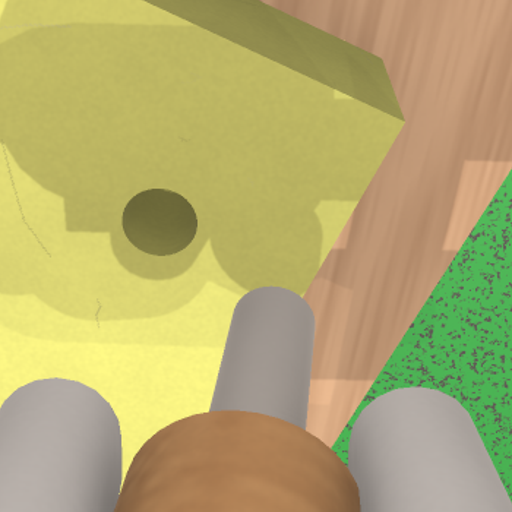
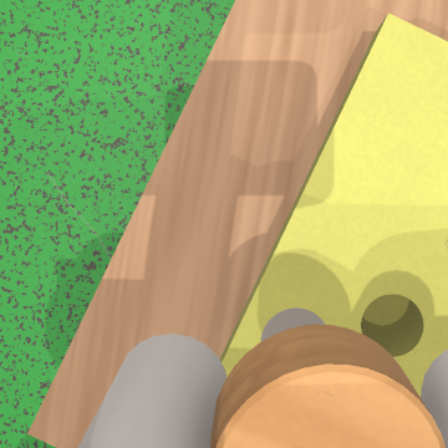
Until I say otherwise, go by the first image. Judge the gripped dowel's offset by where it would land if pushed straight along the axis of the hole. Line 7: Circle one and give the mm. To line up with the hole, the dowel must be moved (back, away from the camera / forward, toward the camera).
Forward, toward the camera, 1.0 mm
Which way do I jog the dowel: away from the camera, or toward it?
toward
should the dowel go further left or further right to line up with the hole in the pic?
further left
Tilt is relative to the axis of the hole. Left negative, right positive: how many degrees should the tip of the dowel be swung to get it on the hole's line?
-6°
